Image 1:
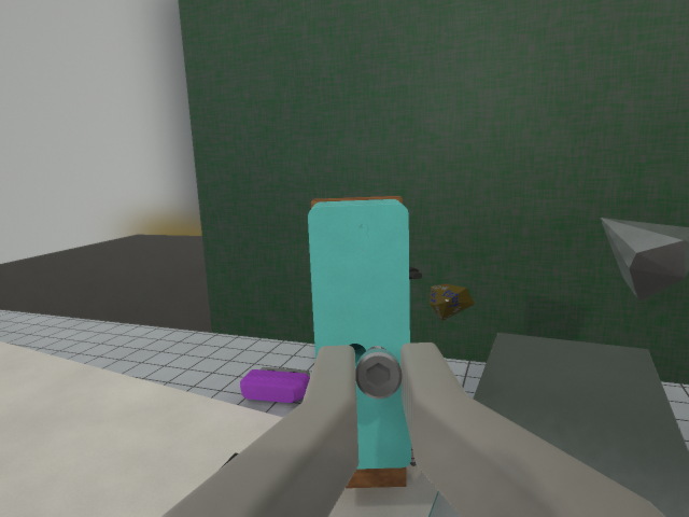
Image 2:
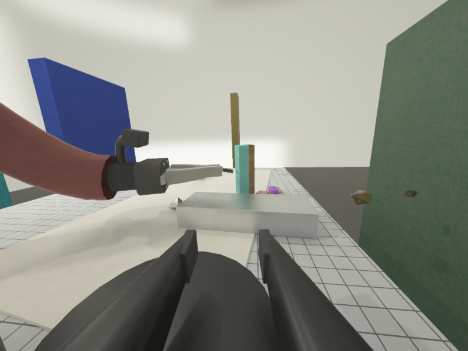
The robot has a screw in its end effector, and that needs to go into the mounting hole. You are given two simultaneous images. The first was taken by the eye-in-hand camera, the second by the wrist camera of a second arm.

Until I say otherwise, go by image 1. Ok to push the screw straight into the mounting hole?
Not yet. Tilt the screw's rear end 13.8 deg away from the viewer, pivoting on its tip. Move the screw 0.0073 m to the left and 0.0026 m away from the viewer. Then push it straight in.
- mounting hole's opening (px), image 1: (354, 354)
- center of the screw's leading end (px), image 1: (377, 357)
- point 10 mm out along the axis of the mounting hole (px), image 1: (355, 367)
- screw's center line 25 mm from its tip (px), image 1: (378, 374)
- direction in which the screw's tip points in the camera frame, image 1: [0.06, 0.03, 1.00]
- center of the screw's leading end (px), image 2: (232, 171)
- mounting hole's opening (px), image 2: (236, 171)
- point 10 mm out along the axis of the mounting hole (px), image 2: (231, 172)
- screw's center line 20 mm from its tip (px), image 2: (222, 169)
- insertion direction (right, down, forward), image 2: [0.97, -0.08, 0.21]
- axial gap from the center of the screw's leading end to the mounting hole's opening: 0.0095 m
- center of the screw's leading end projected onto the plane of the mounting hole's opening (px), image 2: (237, 171)
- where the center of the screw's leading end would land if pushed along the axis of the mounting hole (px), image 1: (375, 346)
